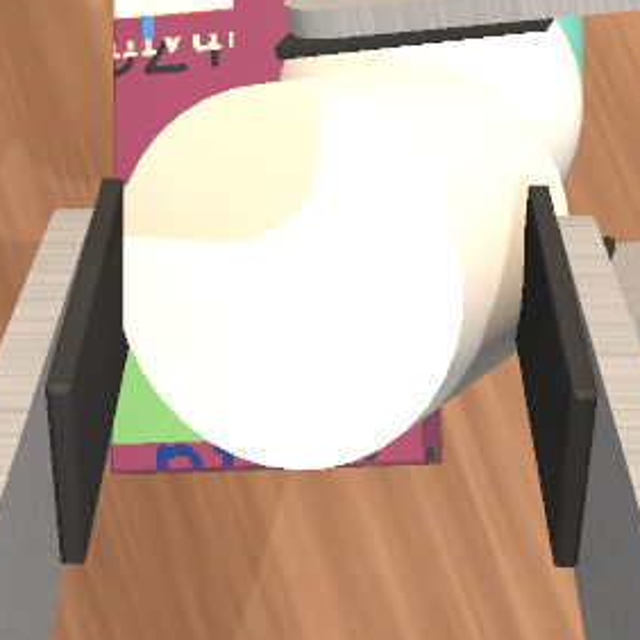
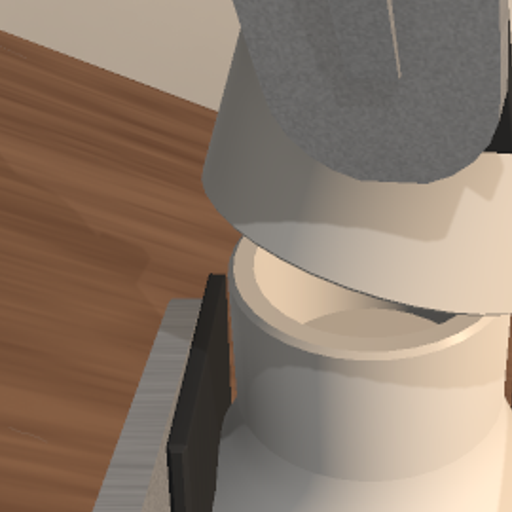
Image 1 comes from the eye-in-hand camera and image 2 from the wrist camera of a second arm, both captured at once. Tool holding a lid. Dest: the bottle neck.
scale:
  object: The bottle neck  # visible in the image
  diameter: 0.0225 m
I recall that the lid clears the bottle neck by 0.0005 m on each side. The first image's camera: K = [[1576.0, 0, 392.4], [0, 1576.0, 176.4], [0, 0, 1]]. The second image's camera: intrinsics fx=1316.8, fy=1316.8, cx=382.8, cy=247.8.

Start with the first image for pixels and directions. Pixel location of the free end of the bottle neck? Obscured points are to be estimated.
x=399, y=214

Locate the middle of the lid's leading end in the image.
x=414, y=225

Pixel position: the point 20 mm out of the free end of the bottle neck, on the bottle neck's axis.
x=371, y=315

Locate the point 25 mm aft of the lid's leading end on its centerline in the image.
x=285, y=276

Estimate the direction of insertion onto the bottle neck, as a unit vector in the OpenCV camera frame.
[0.11, -0.37, 0.92]

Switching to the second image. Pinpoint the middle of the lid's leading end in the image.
x=382, y=223

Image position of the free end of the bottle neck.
x=371, y=261

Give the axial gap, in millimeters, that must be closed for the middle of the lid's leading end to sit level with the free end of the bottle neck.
5 mm

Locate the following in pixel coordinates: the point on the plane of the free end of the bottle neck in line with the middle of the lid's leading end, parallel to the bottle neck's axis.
x=382, y=277

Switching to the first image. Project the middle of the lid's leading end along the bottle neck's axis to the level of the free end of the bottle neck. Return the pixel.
x=420, y=202

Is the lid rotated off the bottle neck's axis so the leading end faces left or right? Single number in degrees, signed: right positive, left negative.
19

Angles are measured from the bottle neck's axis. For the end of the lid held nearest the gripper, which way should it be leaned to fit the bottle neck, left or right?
right

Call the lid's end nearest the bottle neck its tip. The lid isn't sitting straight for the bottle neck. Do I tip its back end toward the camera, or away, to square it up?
Away

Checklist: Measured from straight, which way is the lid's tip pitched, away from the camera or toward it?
The tip is pitched 10° away from the camera.

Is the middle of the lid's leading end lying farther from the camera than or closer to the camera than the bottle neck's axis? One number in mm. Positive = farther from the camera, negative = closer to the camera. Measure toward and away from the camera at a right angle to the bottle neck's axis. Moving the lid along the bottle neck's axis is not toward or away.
-2

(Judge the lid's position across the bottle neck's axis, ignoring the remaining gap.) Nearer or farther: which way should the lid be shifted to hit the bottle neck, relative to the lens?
Farther

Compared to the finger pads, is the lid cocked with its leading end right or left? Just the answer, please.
right

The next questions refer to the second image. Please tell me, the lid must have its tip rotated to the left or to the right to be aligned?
To the right.

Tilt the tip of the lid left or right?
Right
